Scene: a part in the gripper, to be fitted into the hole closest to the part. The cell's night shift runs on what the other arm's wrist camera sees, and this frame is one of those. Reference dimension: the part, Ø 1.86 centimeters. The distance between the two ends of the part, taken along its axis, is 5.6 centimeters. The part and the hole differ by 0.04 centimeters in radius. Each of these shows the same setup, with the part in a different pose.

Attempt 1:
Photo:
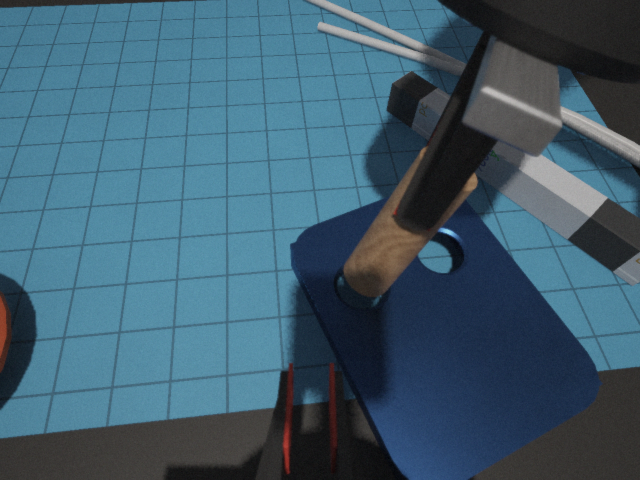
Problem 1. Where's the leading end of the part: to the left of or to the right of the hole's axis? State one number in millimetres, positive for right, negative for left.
0.5
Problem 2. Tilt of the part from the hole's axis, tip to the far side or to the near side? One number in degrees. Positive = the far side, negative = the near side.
-15
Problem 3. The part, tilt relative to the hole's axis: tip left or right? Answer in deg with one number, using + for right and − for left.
-15
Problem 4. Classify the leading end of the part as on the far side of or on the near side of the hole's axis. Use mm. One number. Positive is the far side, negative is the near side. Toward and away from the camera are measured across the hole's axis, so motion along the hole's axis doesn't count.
2.2
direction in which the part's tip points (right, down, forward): [-0.34, 0.62, 0.71]
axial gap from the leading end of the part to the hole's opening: 3.4 mm

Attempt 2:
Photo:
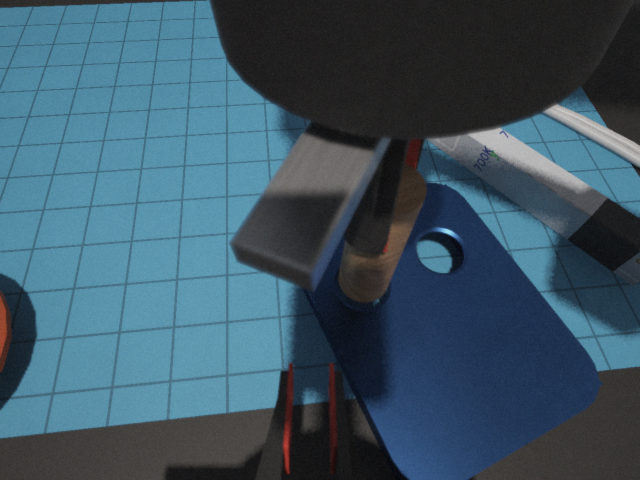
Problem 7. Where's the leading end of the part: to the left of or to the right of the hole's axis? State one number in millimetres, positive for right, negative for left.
-0.2
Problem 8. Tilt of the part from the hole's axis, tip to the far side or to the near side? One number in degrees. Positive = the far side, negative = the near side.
0
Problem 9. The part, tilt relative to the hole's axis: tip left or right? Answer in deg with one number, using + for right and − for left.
-1
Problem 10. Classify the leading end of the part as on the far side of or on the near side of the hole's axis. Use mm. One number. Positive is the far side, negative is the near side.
-0.2
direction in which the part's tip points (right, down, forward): [-0.04, 0.52, 0.85]
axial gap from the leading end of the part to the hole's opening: 4.8 mm

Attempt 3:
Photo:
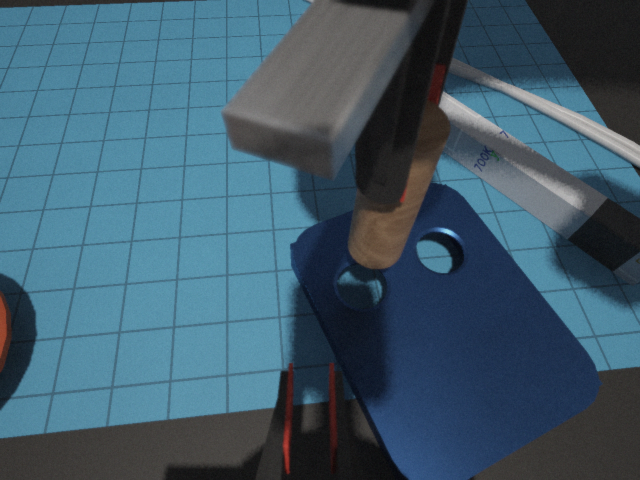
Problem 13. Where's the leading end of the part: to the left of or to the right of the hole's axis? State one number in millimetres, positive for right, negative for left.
0.6
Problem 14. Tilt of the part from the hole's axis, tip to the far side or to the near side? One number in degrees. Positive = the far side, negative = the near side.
0
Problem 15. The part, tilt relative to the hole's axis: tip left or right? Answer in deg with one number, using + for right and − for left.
0
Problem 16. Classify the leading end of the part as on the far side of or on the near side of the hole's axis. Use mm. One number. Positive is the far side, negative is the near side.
4.2
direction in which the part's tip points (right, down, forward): [-0.03, 0.52, 0.85]
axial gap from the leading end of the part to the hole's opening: 23.3 mm

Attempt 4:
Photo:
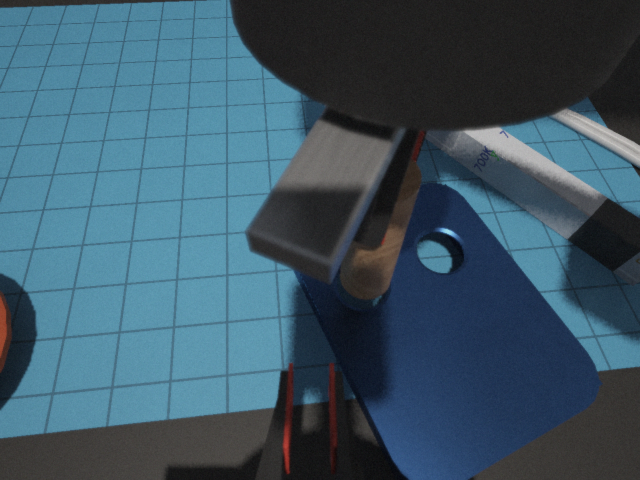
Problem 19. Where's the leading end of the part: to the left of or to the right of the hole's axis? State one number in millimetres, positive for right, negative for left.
0.2
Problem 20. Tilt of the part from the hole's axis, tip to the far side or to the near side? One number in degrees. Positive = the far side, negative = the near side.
-2
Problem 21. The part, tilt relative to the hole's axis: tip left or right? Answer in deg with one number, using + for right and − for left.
2
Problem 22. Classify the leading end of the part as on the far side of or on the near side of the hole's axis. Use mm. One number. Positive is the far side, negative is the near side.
-0.1
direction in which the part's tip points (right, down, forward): [0.00, 0.56, 0.83]
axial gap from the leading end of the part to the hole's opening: 7.0 mm
